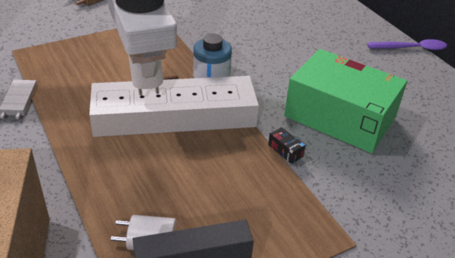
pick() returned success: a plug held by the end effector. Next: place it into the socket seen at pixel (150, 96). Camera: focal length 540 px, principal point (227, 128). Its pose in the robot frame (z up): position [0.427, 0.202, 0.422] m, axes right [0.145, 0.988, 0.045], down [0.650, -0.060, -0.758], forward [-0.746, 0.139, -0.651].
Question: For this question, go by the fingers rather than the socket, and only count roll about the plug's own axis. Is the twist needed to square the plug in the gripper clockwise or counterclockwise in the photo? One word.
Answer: counterclockwise
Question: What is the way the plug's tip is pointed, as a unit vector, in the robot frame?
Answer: [0.00, 0.04, -1.00]
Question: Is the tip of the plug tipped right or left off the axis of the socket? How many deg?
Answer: 2.4 degrees right
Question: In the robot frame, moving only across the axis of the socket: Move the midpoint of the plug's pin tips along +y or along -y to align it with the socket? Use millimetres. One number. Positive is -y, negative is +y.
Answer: -1.2
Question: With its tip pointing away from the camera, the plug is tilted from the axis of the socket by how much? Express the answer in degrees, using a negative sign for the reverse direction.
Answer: 0.0
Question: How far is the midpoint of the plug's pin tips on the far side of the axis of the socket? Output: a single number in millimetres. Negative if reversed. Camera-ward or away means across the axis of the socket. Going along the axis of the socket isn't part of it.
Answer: -15.1
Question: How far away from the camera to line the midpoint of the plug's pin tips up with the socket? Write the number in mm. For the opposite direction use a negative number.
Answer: 15.1
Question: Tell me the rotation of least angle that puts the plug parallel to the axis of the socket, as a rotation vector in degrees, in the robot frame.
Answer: [-2, 0, 0]
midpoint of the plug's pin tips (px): (149, 93)
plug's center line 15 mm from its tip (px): (147, 83)
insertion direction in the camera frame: [-0.05, 0.76, 0.65]
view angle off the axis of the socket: 52.8 degrees
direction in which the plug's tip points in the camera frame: [0.00, 0.76, 0.66]
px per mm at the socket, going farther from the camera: 0.5
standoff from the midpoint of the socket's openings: 15.0 mm
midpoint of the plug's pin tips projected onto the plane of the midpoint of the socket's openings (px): (149, 104)
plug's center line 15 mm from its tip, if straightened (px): (148, 83)
